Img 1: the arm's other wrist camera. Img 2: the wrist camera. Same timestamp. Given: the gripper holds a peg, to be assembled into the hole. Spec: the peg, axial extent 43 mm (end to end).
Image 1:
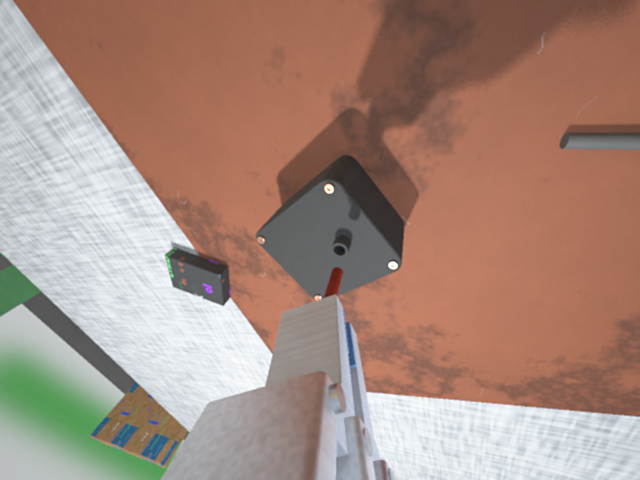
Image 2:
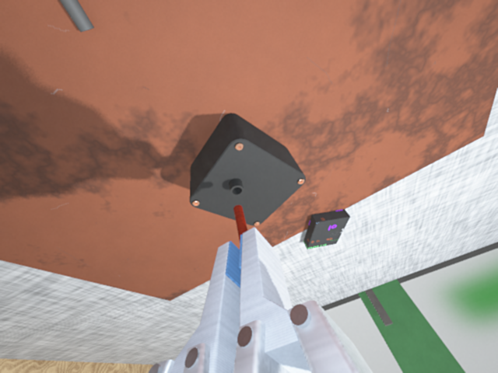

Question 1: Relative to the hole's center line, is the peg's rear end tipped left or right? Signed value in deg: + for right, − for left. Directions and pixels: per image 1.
3
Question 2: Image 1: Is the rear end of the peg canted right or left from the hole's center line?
Right
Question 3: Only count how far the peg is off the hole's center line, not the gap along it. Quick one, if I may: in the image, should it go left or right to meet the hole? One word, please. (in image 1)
left
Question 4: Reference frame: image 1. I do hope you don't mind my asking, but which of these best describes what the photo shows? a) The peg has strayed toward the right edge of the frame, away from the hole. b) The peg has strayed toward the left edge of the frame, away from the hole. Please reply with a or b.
a
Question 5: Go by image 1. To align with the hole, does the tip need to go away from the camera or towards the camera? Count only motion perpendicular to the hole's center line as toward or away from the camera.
Away
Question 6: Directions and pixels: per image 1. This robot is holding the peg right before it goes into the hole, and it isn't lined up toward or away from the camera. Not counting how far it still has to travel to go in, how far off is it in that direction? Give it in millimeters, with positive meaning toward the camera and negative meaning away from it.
+2.5 mm
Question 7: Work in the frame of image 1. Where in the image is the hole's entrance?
x=339, y=250
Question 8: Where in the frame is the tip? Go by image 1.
x=337, y=271
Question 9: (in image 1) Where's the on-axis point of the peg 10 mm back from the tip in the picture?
x=333, y=286
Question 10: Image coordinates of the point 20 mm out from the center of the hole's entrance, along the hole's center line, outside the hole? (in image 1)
x=329, y=275
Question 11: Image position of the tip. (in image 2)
x=237, y=208
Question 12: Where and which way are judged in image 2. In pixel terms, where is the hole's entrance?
x=237, y=191
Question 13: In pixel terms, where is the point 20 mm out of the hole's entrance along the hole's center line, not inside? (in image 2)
x=242, y=213
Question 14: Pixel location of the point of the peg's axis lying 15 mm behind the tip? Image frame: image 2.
x=242, y=227
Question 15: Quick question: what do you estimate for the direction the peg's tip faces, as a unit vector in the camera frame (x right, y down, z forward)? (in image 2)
[-0.19, -0.61, 0.77]
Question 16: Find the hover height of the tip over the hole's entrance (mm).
18.0 mm
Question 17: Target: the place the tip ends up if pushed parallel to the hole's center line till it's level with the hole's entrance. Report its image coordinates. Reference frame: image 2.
x=233, y=188
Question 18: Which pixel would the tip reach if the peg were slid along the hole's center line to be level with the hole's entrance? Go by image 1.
x=346, y=249
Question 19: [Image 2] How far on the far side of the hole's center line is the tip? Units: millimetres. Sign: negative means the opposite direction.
-3.3
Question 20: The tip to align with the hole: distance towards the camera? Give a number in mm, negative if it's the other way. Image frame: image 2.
-3.3
